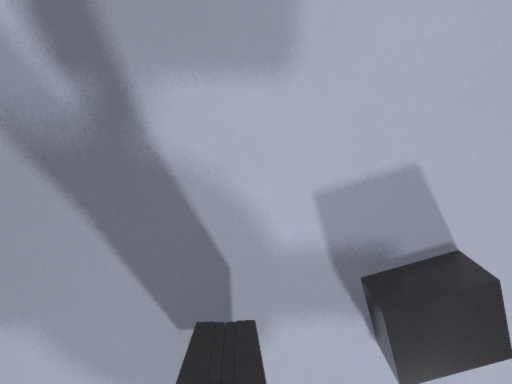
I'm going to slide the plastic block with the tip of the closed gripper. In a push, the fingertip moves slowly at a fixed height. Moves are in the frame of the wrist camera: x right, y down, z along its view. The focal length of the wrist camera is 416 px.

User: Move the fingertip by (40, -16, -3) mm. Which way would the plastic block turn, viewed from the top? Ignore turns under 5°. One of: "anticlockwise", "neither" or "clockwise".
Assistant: clockwise
